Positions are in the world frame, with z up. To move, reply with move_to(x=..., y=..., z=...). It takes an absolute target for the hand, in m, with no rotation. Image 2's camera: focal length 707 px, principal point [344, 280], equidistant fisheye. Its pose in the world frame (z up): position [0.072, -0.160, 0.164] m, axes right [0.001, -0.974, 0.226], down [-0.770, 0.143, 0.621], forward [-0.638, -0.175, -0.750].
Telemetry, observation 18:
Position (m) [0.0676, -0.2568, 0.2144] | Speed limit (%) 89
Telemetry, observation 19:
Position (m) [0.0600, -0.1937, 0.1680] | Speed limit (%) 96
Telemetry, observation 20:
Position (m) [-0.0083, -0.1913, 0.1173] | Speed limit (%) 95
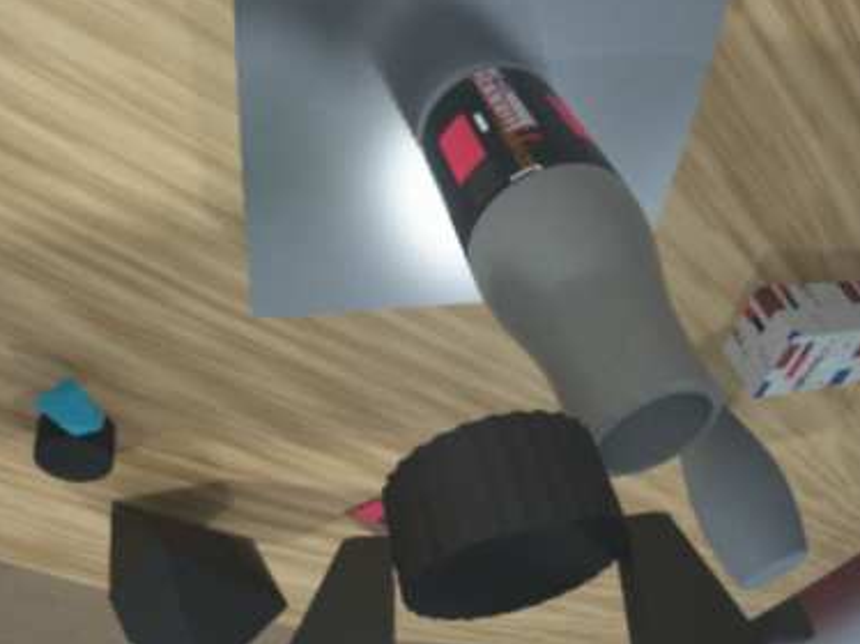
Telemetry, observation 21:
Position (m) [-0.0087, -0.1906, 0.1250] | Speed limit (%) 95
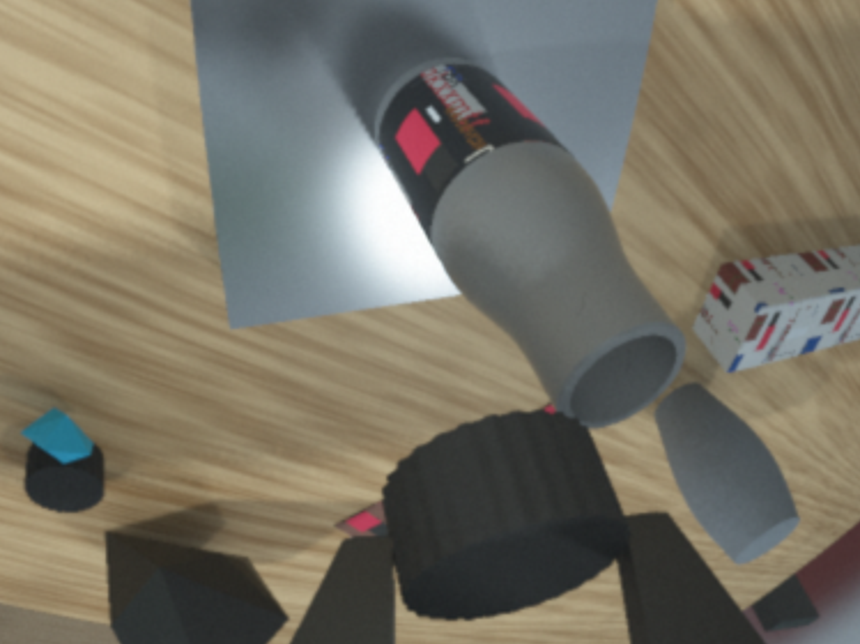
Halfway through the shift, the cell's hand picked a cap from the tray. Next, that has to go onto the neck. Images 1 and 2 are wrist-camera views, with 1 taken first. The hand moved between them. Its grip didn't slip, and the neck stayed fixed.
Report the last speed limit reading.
95%
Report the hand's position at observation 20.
[-0.0083, -0.1913, 0.1173]
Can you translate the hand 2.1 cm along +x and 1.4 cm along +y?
move_to(x=0.0123, y=-0.1766, z=0.1250)
